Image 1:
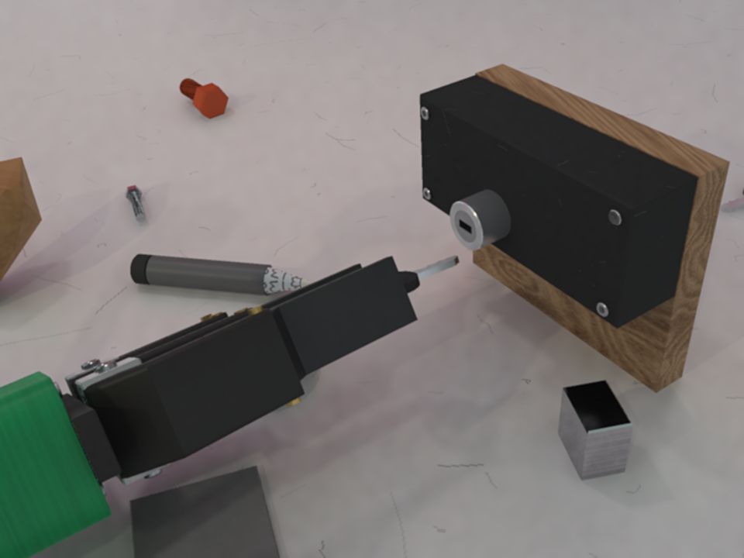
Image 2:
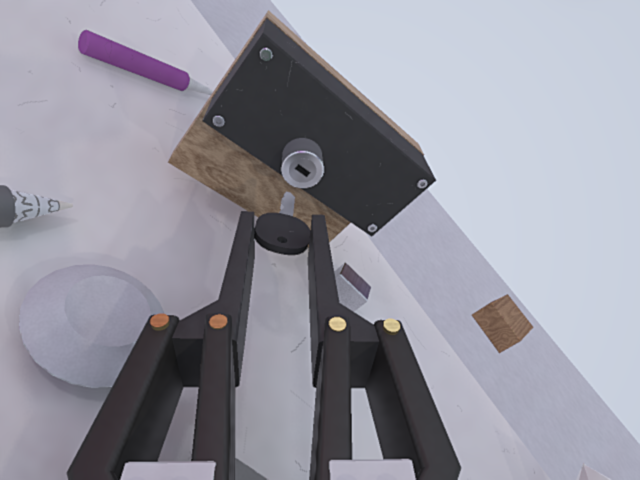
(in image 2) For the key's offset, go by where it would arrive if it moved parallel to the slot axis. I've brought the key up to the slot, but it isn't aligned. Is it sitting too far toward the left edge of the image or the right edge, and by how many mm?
The left edge, 6.8 mm

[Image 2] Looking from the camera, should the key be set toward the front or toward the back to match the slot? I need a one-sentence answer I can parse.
It should be set toward the front.

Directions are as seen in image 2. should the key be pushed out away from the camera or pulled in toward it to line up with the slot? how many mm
pulled in toward the camera, 9.9 mm

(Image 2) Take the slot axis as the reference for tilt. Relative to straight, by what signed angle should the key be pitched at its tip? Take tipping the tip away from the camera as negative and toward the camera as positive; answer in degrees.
+2°

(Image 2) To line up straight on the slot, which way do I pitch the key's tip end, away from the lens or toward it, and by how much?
Toward the lens, 2°

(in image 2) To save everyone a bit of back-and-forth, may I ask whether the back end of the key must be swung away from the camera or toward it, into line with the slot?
Away

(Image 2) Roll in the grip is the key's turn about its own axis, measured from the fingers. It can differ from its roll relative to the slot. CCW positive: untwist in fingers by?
+11°

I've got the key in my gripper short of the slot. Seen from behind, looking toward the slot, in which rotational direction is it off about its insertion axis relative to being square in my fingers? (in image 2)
Clockwise

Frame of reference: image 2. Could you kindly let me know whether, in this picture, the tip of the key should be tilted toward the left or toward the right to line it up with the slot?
The tip should be tilted toward the left.

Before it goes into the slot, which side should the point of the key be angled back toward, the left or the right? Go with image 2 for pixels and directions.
It should be angled back toward the left.

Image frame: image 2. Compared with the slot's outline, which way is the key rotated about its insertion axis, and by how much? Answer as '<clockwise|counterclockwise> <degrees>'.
counterclockwise 25

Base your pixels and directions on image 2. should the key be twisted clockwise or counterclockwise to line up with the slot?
clockwise

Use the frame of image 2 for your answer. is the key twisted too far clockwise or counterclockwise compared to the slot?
counterclockwise
